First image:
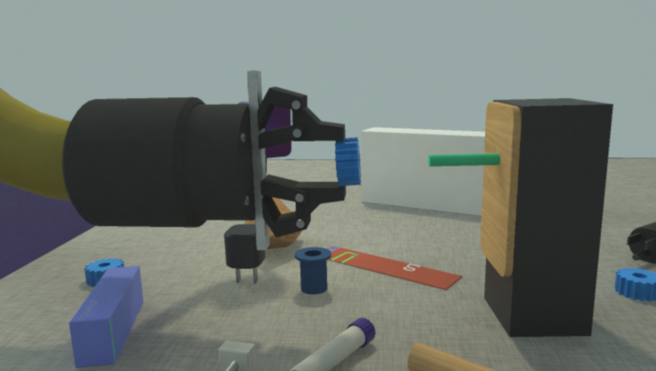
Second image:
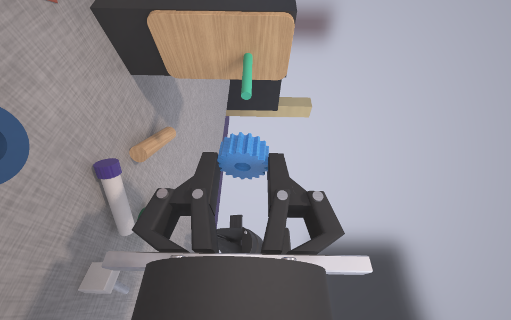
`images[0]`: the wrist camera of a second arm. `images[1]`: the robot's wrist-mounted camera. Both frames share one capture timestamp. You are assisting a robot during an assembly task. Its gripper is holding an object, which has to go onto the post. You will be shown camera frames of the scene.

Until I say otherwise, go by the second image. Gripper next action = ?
Tilt the object's tail end 4 degrees to the right and 5 degrees further from the camera, pivoting on its leading end. Shift the object 1 mm to the left. Then guide it straight on.
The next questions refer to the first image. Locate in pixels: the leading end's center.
x=359, y=161
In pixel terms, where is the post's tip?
x=429, y=160
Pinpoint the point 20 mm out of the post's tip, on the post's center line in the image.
x=393, y=161
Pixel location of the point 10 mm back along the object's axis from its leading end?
x=341, y=162
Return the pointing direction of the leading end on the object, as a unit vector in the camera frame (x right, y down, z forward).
[0.99, -0.06, -0.13]
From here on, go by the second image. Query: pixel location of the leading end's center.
x=244, y=148
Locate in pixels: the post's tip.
x=246, y=96
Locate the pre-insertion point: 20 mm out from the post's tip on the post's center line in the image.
x=245, y=120
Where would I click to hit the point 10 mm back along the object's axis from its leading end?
x=242, y=163
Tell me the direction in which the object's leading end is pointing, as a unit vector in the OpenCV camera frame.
[0.08, -0.83, 0.56]
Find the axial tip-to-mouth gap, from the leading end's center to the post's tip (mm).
39 mm
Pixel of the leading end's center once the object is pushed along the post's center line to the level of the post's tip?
x=247, y=96
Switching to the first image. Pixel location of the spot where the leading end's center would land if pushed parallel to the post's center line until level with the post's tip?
x=429, y=159
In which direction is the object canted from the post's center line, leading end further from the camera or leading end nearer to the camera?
nearer
